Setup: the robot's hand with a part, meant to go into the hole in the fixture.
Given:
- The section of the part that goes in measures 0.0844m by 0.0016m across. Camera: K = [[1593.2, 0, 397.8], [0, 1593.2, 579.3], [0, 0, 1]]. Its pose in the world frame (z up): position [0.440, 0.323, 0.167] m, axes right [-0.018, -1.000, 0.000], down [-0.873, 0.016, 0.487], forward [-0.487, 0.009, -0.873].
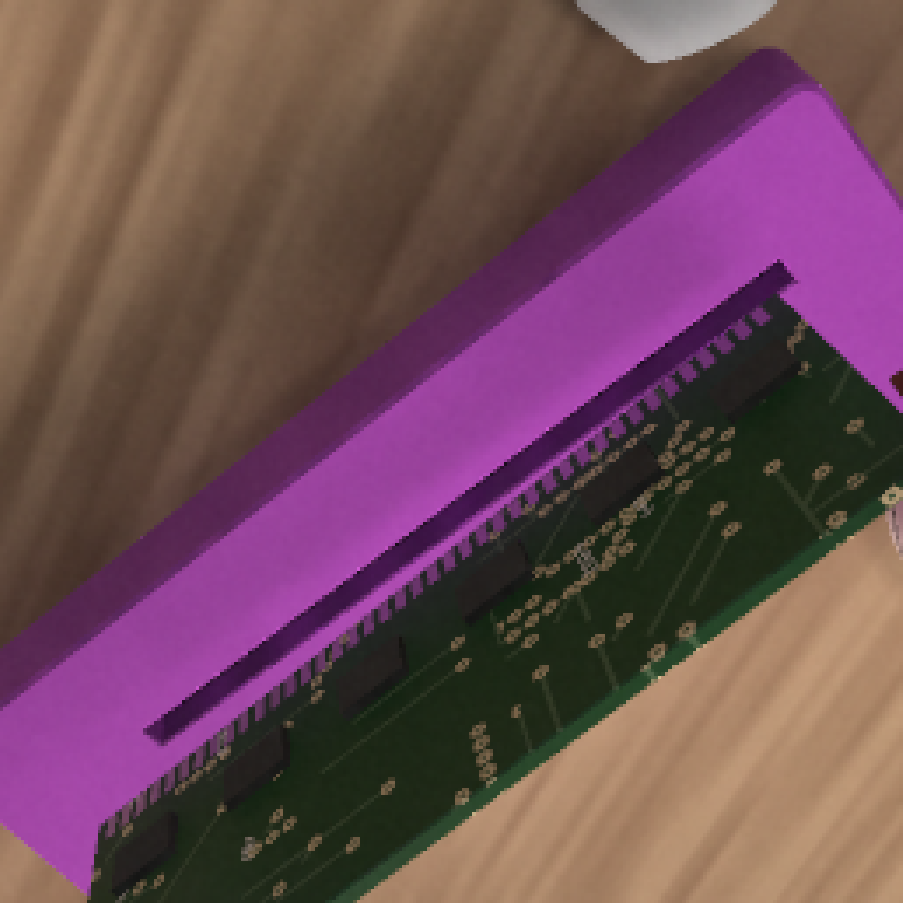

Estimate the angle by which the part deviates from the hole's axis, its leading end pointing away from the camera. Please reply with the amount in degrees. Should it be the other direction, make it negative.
3

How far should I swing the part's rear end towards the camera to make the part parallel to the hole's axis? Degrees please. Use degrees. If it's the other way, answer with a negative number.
-3

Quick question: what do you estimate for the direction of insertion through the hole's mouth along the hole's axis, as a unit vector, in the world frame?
[0.00, 0.00, -1.00]

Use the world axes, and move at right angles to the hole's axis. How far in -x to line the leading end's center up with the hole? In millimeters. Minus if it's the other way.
2

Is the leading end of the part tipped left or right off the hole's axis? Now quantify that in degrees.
Left, 5 degrees

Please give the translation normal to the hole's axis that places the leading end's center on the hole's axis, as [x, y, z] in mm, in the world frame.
[-1.6, -2.7, 0.0]

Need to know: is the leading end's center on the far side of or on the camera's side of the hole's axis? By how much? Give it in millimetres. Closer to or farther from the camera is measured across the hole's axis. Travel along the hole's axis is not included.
Camera's side, 2 mm

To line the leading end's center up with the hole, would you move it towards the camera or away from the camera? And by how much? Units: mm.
Away, 2 mm

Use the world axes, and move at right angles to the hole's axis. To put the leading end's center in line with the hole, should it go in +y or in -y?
-y
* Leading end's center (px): [421, 580]
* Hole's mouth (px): [445, 522]
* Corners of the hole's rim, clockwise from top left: [151, 725], [772, 266], [787, 286], [167, 740]
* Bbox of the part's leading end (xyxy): [113, 305, 767, 822]
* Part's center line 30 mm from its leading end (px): [456, 746]
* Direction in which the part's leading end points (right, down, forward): [-0.08, -0.44, 0.89]
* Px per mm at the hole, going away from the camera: 8.5
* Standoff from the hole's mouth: 15 mm
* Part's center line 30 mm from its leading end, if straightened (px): [426, 763]
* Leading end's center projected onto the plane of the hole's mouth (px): [419, 509]
